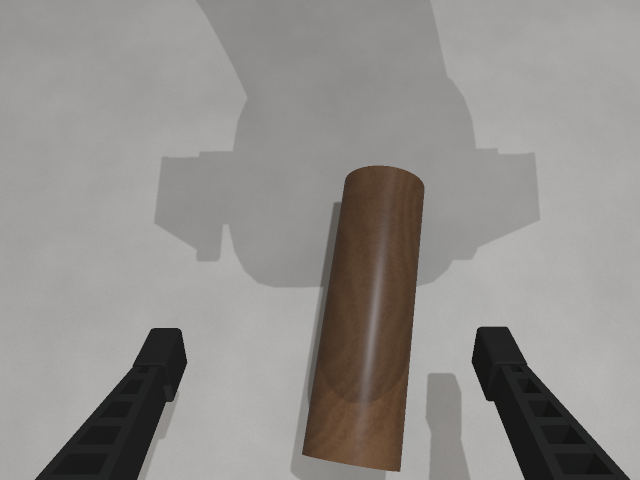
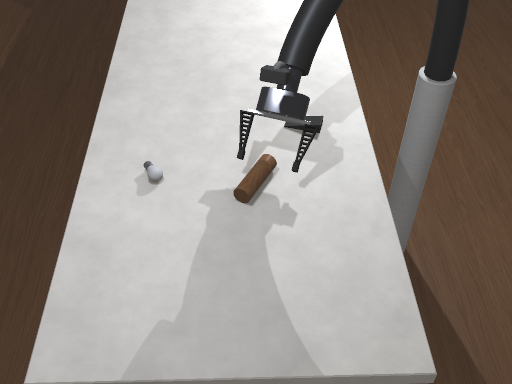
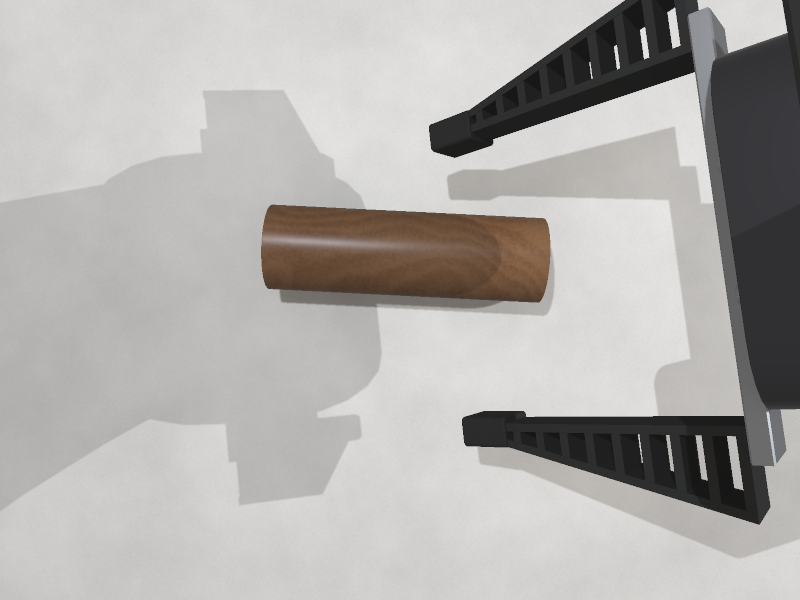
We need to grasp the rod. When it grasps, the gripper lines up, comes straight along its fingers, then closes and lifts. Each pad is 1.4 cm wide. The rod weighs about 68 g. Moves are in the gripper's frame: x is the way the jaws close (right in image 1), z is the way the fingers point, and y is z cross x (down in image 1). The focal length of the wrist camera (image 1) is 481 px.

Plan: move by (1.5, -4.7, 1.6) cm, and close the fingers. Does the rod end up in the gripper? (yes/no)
no
